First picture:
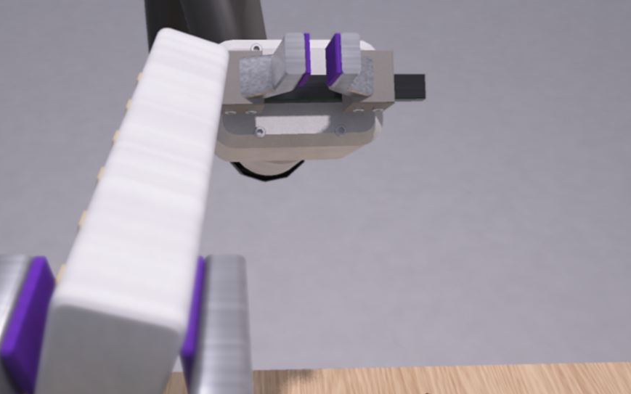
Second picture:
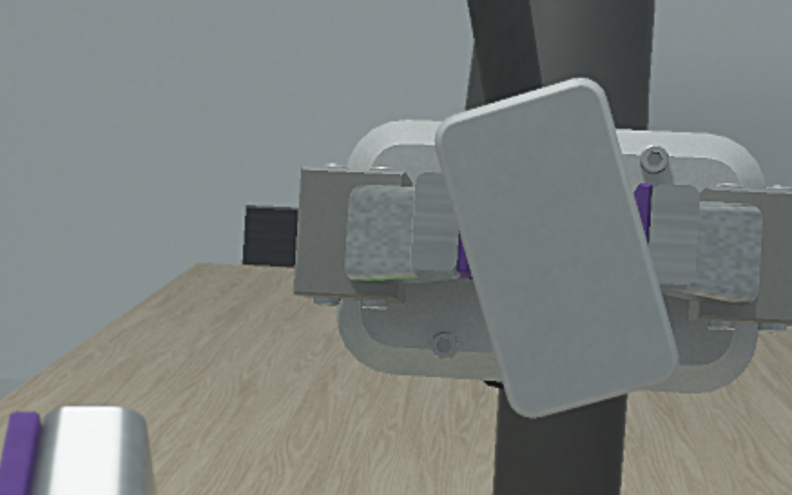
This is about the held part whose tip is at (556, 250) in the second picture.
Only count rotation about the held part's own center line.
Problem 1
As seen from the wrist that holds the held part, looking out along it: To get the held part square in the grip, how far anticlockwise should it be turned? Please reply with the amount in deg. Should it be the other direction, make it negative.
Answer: 19

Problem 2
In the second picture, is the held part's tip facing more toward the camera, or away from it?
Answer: toward

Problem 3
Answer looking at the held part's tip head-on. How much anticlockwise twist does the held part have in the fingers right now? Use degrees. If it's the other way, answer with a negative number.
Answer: 19
